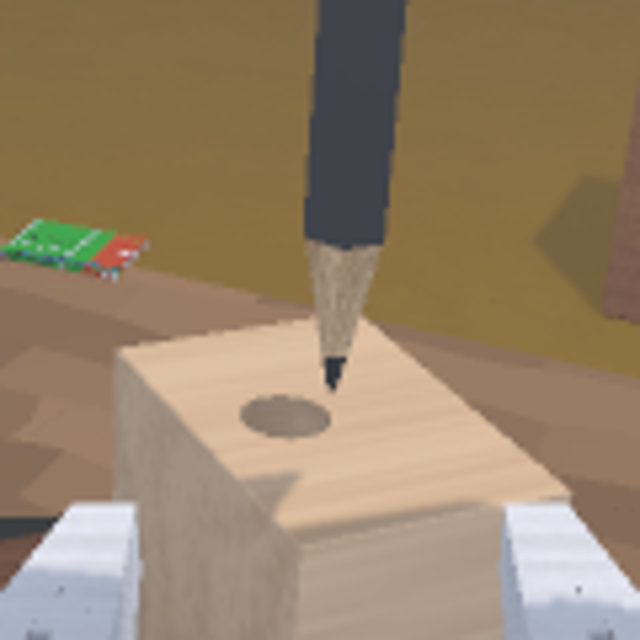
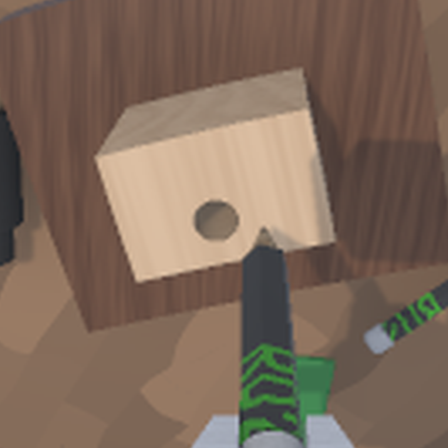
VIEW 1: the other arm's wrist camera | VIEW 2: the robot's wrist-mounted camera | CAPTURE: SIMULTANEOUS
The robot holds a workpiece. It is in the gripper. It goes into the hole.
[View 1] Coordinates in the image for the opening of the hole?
[285, 416]
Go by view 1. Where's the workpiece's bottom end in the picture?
[331, 390]
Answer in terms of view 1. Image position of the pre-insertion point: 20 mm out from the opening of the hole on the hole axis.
[295, 262]
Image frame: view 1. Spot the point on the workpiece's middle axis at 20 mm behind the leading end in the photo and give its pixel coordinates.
[344, 226]
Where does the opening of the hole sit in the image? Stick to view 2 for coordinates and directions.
[216, 221]
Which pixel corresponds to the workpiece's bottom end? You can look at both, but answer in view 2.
[263, 228]
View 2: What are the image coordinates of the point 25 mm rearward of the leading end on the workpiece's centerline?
[265, 276]
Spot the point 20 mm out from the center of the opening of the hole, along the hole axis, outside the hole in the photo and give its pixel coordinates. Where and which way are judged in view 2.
[210, 254]
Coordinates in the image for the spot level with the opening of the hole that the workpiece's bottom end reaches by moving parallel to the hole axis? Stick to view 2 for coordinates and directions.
[264, 213]
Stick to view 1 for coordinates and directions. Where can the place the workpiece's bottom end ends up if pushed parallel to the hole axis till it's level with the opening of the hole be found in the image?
[326, 462]
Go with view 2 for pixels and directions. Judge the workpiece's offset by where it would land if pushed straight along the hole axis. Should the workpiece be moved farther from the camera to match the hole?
Yes
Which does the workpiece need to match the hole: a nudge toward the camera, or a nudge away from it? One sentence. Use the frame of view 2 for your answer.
It needs a nudge away from the camera.
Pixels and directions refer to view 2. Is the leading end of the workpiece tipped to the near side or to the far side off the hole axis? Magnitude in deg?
0 degrees
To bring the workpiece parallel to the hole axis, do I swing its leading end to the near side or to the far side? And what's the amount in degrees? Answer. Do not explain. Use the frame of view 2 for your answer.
0 degrees
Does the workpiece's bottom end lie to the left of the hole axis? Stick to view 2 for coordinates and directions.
No
